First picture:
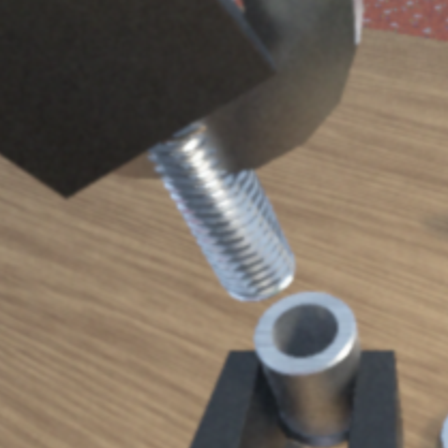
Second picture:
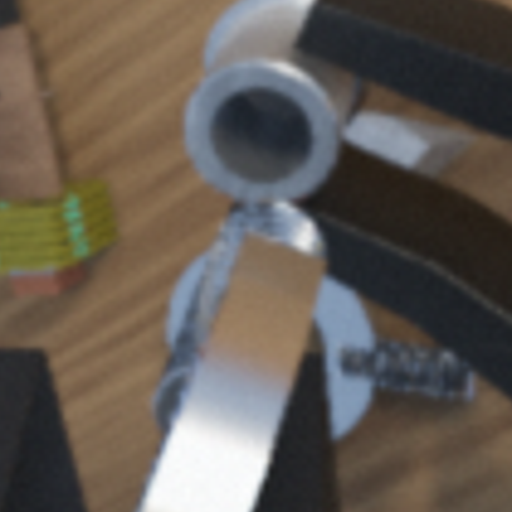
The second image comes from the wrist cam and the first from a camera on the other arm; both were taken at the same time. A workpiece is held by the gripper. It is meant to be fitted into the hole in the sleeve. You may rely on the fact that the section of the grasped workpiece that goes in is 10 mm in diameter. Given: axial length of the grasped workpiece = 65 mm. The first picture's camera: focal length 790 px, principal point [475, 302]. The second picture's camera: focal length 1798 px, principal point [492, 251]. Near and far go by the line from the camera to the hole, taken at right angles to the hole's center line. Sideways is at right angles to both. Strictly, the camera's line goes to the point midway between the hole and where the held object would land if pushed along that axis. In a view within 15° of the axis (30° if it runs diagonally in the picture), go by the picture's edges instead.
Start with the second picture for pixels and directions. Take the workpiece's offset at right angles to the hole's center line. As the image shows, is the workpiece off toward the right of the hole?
Yes
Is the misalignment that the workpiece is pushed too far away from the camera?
Yes
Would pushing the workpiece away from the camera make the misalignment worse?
Yes
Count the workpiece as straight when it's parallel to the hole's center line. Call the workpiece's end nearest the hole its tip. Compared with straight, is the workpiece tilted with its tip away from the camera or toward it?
It's tilted with its tip toward the camera.
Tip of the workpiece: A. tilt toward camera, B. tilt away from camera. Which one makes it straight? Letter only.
B
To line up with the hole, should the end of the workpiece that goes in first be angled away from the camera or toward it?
away
